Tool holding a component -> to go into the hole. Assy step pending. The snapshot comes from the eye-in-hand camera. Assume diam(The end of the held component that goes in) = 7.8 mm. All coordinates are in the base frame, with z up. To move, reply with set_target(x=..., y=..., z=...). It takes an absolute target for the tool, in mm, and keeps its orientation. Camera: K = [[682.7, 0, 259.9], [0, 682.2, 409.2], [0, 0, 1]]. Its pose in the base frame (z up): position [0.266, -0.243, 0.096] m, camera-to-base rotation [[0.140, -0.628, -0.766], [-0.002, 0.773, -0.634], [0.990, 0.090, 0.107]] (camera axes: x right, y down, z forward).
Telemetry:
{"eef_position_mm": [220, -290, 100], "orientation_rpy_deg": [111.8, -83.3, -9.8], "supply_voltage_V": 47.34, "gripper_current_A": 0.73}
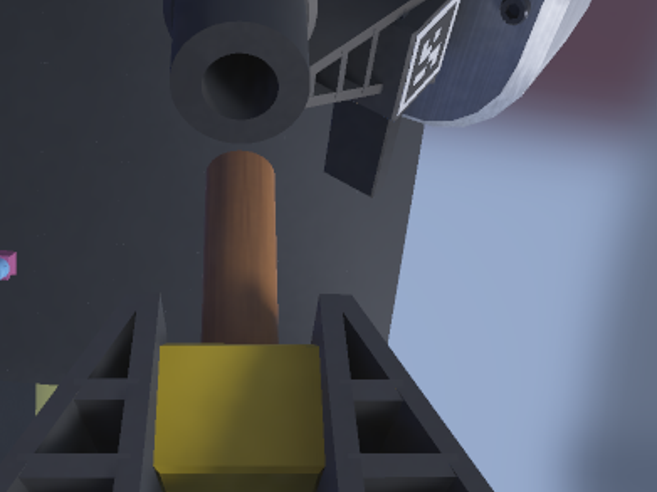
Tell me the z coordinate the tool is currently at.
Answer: 100 mm
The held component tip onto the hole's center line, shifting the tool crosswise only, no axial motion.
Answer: set_target(x=222, y=-289, z=100)
